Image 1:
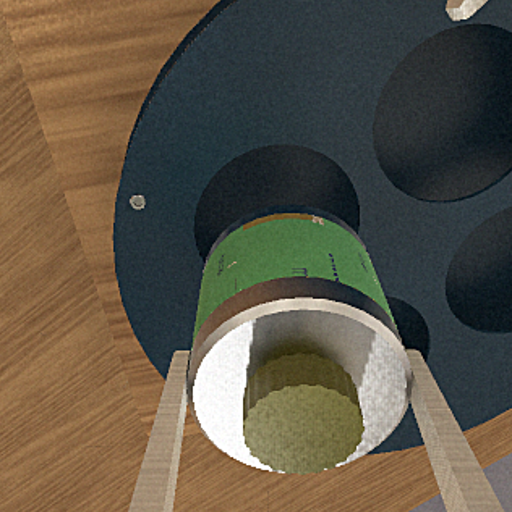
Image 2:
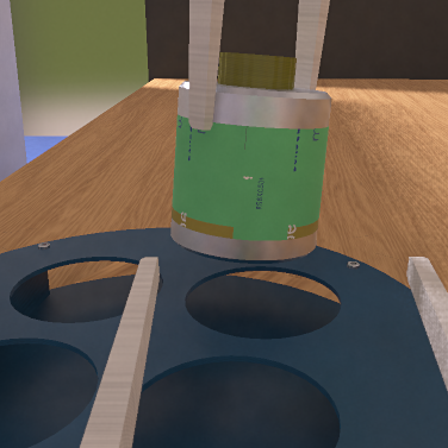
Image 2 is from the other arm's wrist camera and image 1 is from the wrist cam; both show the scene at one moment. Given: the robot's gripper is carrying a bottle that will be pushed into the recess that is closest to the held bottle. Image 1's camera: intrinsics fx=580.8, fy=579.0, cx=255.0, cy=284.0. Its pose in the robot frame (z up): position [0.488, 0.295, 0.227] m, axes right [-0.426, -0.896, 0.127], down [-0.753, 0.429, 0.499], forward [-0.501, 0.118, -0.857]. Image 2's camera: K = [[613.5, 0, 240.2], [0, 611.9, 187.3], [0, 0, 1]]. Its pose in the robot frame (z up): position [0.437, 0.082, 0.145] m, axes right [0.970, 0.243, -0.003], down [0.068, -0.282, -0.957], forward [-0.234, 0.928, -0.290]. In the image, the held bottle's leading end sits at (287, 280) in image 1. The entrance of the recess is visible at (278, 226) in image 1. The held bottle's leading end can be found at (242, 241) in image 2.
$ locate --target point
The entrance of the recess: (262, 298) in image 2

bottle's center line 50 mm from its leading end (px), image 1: (296, 367)
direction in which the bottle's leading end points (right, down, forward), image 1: [-0.01, -0.50, 0.87]
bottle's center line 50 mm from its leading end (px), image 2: (252, 119)
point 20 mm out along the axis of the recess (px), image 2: (263, 253)
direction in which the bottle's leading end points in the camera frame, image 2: [-0.08, 0.98, 0.20]
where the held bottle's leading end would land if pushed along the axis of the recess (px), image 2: (243, 290)
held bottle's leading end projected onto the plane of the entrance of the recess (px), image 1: (277, 251)
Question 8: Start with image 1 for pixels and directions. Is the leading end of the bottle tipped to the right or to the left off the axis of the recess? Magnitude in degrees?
right, 6 deg
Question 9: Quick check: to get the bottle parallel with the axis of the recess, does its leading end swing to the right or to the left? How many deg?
left, 6 deg
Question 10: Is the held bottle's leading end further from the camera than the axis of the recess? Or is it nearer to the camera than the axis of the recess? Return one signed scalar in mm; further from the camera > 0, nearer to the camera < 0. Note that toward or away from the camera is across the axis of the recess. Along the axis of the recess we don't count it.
9.9
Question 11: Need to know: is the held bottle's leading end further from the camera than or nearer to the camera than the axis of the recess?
further
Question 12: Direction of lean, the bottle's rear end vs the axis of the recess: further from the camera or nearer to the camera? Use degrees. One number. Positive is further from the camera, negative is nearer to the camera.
-3
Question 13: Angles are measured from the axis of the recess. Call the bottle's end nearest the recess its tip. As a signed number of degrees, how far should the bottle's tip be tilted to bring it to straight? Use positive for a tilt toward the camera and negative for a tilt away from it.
+3°
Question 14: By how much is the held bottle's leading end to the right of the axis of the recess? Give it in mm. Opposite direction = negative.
-3.7
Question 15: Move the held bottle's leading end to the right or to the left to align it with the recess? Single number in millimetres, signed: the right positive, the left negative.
3.7
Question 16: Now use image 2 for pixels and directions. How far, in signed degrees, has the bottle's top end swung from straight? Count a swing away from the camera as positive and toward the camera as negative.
+5°
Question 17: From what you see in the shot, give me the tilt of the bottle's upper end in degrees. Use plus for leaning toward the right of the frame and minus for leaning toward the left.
5°
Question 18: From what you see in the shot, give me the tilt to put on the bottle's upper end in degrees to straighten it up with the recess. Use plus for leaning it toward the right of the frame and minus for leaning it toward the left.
-5°
